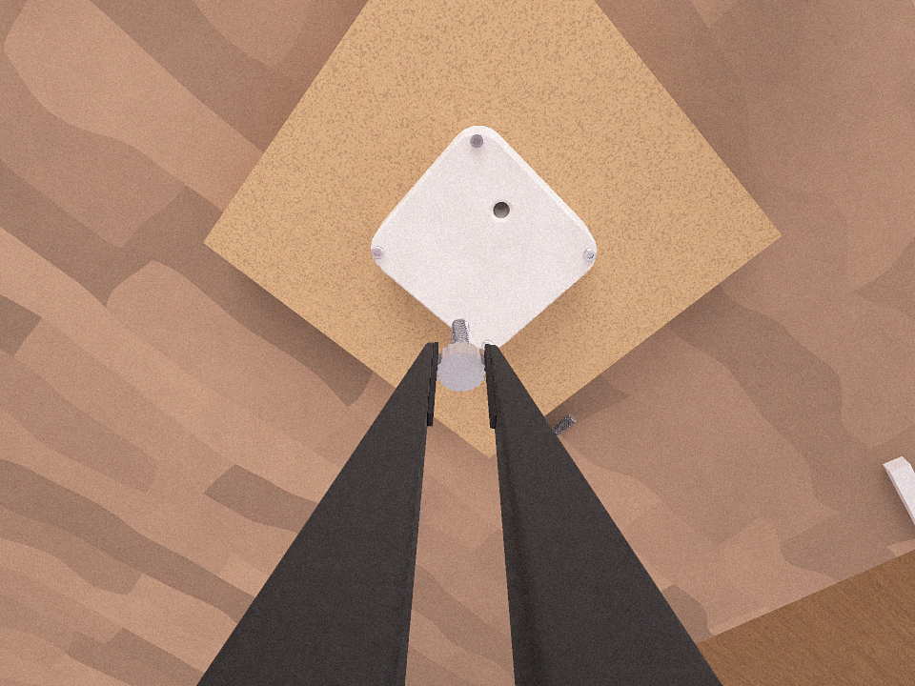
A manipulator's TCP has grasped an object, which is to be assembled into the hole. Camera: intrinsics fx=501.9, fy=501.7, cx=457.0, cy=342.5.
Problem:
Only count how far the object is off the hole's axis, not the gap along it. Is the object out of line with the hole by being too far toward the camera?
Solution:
No
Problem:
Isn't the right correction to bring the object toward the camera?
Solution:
Yes
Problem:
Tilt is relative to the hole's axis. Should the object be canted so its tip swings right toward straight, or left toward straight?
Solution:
Right
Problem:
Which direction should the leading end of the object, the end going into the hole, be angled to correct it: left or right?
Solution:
right
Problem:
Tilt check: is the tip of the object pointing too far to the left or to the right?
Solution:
left
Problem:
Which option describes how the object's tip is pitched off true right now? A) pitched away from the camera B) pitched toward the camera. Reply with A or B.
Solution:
B
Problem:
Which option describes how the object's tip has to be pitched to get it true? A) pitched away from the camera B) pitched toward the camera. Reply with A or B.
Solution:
A
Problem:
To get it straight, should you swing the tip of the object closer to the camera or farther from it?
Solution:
farther
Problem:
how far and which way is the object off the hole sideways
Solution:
13.7 mm left
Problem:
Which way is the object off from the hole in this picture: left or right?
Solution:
left
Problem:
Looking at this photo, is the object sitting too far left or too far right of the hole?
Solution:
It's sitting too far left.
